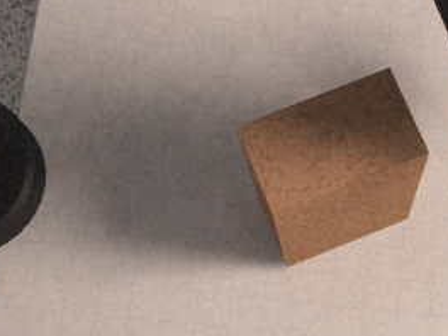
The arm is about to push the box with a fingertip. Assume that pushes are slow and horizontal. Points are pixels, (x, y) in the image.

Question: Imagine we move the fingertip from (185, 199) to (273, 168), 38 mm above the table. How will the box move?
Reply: It slides, and turns clockwise by about 5° (seen from above).
